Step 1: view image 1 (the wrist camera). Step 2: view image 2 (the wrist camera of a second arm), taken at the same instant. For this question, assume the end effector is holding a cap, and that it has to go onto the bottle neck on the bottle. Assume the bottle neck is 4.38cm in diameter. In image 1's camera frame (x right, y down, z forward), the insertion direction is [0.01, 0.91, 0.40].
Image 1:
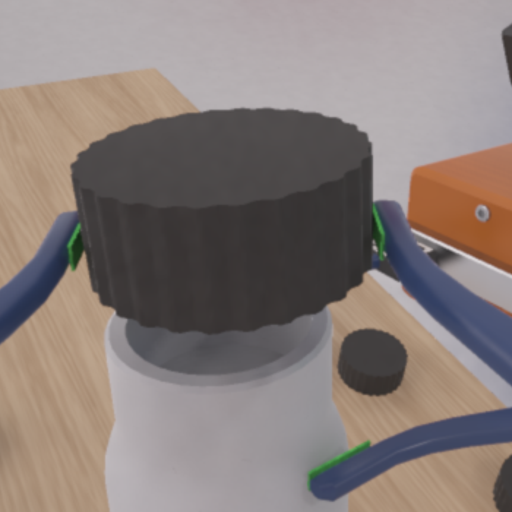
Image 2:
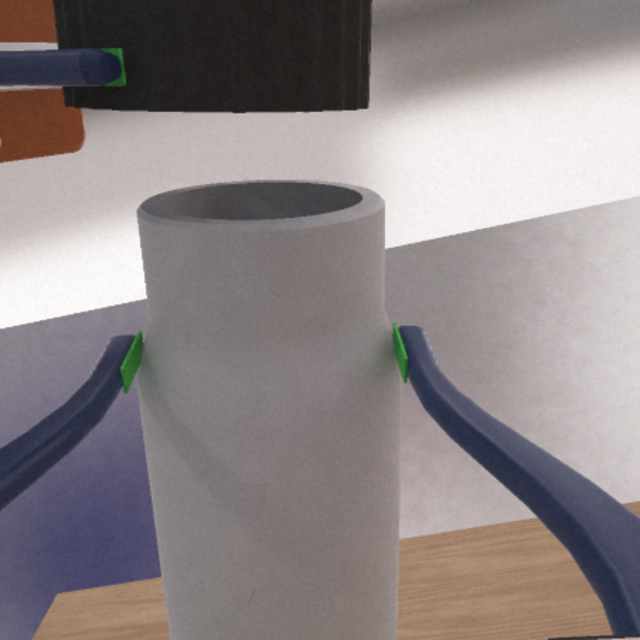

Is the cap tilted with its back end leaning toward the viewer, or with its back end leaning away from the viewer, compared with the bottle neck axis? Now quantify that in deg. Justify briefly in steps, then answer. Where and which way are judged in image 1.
If it were straight, the cap would be seen about 62° from end-on
It's seen about 63° from end-on
Its back end leans 63 - 62 = 1° away from the viewer, so its leading end points toward the viewer
Answer: away, 1°
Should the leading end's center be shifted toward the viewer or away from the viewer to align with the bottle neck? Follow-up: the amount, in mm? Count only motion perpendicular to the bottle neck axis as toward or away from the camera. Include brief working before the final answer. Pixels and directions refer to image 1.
Image 1: leading end at (233, 256), bottle neck at (219, 318)
Image 2: leading end at (221, 105), bottle neck at (262, 198)
Let g be the gap along the axis, d the offset away from image 1's camera, and s the offset to the right in image 1
s ≈ 3.3 mm
In image 1 it looks 10.7 mm out along the axis: 0.85 g + 0.53 d - 0.01 s = 10.7
In image 2 it looks -6.1 mm across the axis (right is positive): 0.83 d - 0.56 s = -6.1
Solving: g = 15.8 mm, d = -5.1 mm
Answer: away, 5.1 mm
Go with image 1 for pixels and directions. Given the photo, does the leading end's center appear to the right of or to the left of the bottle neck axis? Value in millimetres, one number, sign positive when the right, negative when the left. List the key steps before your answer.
Leading end at (233, 256), bottle neck at (219, 318)
Gap along the axis ≈ 15.9 mm
Pushed straight on, it lands at (237, 331)
Its miss has a component of 17.4 px to the right
Scale that way ≈ 5.27 px/mm
Offset = 17.4 / 5.27 = 3.3 mm
Answer: 3.3
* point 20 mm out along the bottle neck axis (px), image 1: (213, 225)
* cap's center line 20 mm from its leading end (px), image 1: (223, 151)
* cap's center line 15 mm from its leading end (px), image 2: (217, 7)
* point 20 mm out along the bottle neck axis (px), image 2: (255, 78)
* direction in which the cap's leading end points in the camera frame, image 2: [-0.01, 0.94, 0.35]
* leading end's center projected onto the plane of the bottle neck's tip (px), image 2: (227, 199)
